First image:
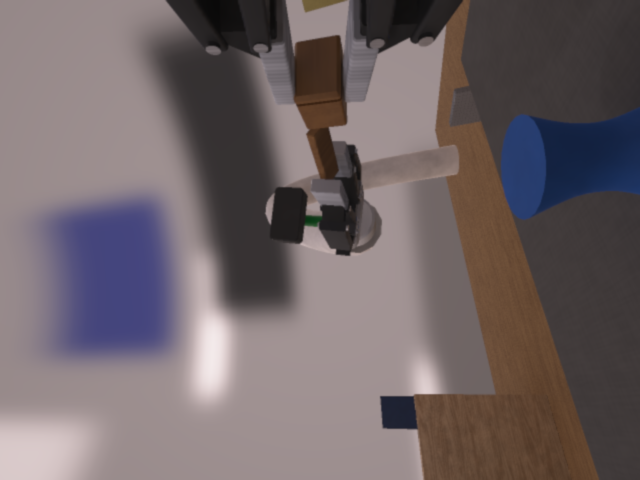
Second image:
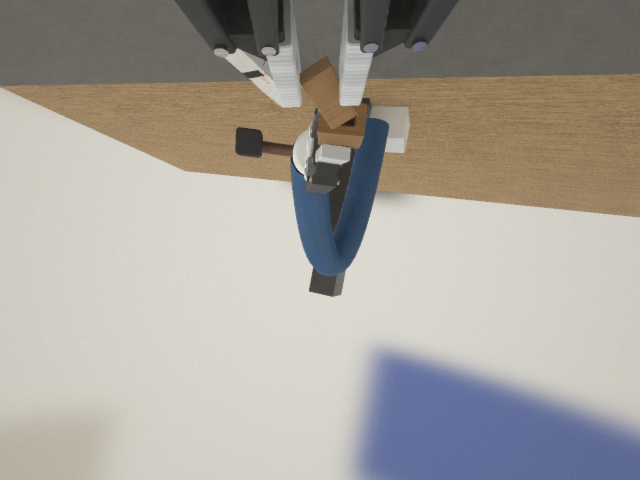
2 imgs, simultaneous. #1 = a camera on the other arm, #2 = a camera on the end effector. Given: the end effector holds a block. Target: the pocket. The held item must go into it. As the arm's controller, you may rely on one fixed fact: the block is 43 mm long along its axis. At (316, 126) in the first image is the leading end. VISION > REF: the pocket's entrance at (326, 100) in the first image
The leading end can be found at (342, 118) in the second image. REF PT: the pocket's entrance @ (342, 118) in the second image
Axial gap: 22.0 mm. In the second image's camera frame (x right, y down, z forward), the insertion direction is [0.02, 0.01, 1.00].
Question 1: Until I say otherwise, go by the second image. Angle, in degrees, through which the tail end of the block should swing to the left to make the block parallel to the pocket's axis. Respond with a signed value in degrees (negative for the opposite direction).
-19
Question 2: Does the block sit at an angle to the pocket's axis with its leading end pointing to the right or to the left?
right
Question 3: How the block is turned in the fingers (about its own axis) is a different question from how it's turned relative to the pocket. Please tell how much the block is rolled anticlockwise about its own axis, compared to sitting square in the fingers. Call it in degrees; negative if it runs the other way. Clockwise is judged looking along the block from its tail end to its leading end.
21
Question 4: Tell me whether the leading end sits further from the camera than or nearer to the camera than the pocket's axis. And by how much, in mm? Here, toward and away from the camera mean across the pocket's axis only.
10.0 mm nearer
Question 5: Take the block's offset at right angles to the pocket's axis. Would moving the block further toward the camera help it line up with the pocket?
No
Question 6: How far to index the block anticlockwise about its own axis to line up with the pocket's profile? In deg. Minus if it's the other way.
-29
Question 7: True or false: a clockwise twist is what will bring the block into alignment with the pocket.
True
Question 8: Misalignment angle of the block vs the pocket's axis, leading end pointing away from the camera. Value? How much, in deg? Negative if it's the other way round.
-1
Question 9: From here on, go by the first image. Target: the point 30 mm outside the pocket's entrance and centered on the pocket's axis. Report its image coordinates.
(335, 131)
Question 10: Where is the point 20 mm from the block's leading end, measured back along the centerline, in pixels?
(323, 152)
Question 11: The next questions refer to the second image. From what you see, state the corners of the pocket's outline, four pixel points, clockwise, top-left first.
(329, 110), (356, 112), (355, 126), (327, 123)
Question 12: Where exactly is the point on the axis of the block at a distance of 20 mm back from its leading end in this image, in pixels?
(331, 99)
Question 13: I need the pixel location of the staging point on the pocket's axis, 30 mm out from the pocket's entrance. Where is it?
(345, 93)
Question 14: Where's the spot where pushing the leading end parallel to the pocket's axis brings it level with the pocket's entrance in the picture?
(340, 134)
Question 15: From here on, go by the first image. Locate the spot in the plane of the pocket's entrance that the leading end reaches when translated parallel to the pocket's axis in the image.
(307, 103)
